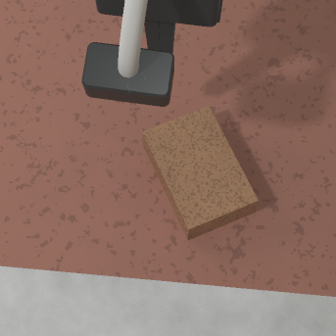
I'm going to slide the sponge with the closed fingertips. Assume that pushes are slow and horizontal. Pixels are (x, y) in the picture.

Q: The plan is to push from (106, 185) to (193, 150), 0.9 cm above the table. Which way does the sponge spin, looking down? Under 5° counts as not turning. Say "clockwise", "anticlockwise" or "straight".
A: clockwise
